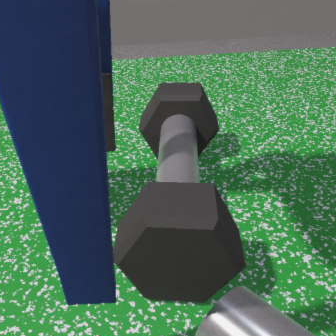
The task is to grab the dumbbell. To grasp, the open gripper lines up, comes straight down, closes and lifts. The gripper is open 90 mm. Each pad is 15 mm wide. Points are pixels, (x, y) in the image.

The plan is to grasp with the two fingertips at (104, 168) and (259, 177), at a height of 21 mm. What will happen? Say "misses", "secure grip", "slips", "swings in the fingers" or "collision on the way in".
secure grip
